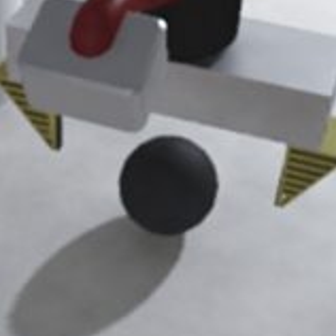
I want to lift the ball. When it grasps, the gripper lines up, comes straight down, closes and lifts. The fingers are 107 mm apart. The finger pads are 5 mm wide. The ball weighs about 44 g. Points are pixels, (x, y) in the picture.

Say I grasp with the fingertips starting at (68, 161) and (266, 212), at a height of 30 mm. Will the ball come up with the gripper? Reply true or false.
true
